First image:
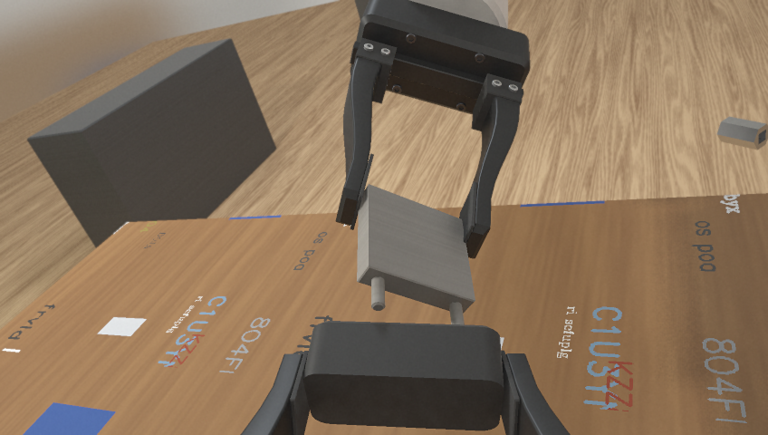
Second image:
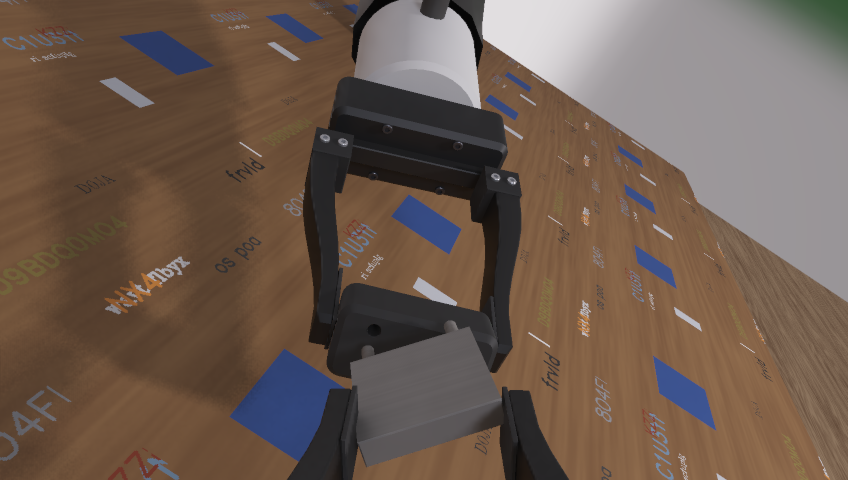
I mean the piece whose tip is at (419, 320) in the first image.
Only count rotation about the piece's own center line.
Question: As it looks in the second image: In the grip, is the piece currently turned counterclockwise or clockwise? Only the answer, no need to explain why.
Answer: Counterclockwise

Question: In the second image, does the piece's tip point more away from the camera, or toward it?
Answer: Away

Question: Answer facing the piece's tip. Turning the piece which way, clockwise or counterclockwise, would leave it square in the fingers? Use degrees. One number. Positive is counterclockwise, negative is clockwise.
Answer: 14

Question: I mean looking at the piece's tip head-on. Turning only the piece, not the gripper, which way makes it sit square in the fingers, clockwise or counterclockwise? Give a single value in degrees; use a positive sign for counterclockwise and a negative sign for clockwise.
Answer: 14
